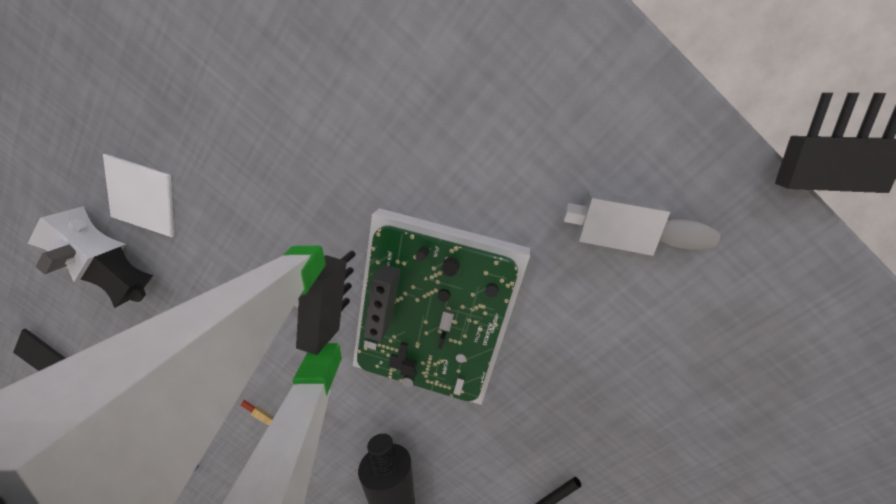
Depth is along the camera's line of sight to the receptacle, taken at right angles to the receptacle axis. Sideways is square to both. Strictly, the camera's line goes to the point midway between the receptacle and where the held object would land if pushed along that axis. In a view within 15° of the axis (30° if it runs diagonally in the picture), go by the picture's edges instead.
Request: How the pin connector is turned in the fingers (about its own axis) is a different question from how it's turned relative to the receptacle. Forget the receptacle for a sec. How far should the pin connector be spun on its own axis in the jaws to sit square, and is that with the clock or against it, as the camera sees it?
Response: 13 degrees against the clock

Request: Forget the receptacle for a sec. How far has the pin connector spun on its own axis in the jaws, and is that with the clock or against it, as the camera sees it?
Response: 13 degrees with the clock

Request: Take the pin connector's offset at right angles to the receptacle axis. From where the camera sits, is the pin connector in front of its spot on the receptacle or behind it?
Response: in front

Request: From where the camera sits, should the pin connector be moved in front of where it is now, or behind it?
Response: behind

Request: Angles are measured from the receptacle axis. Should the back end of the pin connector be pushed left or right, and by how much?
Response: Right, 2°

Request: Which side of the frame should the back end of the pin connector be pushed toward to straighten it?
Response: Right

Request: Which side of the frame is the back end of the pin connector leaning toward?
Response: Left

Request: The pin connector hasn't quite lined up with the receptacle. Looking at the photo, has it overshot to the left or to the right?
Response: It has overshot to the left.

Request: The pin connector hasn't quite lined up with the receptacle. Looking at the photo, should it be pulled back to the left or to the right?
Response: It should be pulled back to the right.

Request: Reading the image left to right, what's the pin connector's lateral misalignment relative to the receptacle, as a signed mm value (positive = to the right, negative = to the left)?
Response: -19 mm
